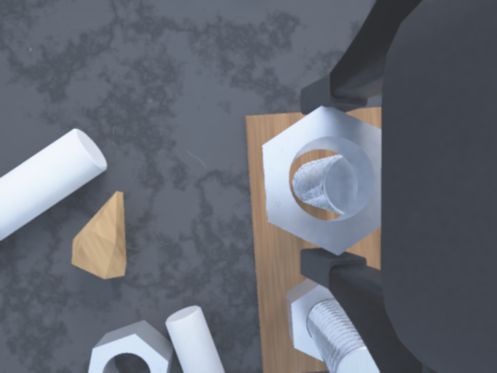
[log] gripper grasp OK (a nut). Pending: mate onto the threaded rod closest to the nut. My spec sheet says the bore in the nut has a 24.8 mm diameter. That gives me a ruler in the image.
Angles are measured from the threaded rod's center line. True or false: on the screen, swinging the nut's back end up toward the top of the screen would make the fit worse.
True

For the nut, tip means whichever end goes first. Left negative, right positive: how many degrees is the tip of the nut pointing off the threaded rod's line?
4°

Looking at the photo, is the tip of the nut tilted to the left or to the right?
To the right.

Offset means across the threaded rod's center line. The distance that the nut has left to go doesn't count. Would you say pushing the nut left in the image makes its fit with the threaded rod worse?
Yes

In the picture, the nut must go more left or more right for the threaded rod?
More right
